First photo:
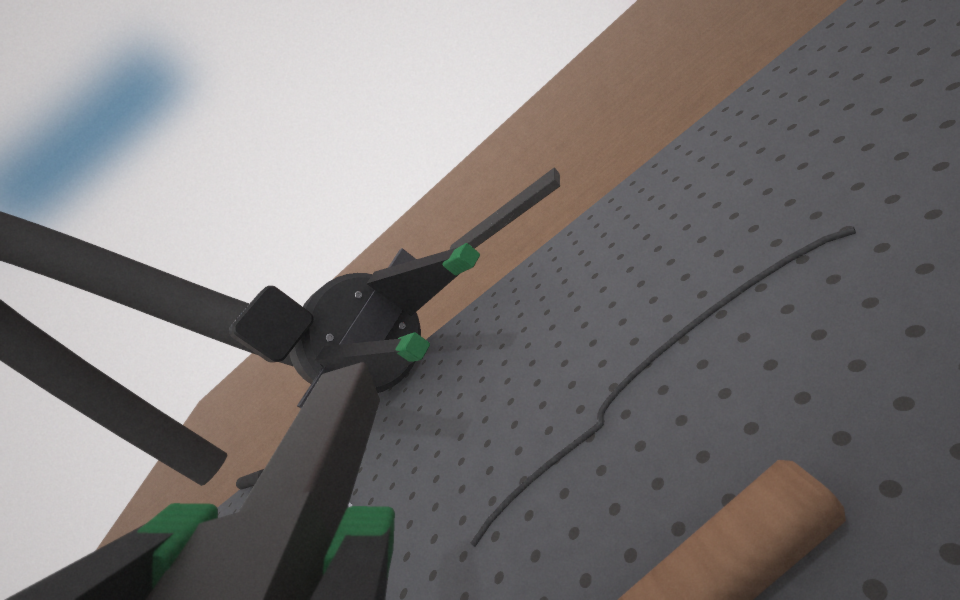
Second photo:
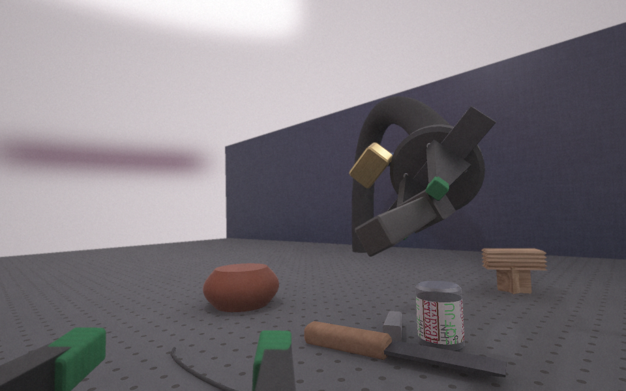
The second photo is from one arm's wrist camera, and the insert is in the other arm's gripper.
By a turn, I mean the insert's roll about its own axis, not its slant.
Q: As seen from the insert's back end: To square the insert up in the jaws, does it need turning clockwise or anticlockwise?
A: clockwise
